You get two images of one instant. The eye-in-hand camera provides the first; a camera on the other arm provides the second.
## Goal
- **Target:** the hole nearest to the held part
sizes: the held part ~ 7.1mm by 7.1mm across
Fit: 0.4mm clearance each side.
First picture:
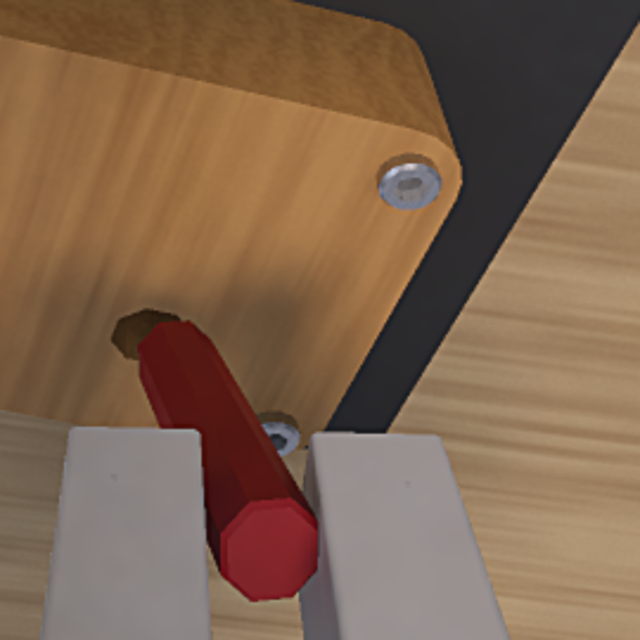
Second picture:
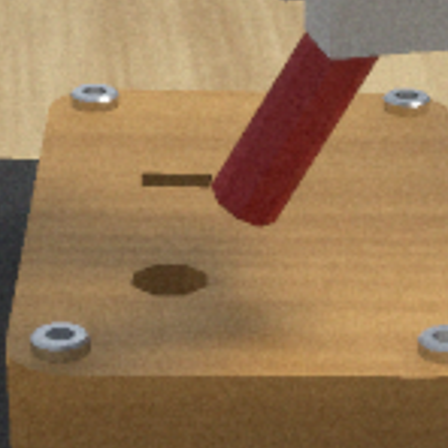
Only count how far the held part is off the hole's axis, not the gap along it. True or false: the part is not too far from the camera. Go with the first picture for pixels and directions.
True
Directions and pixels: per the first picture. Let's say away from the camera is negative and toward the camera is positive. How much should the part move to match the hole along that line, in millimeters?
-7.1 mm
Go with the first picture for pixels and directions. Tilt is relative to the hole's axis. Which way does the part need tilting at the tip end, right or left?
Right
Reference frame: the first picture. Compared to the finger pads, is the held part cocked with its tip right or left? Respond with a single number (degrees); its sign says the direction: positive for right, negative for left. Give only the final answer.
-9
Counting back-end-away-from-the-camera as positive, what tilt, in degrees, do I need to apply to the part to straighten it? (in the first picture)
28 degrees
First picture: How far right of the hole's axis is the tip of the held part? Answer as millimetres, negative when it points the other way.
+2.2
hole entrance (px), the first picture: (150, 336)
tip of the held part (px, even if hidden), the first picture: (174, 356)
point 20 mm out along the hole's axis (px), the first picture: (154, 515)
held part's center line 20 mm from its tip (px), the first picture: (224, 457)
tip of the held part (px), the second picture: (240, 207)
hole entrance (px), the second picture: (170, 279)
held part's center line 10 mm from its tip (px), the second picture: (289, 130)
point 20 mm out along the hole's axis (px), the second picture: (166, 100)
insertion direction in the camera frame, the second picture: [-0.05, 0.86, 0.51]
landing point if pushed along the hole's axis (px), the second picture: (241, 280)
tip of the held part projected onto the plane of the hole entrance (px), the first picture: (171, 288)
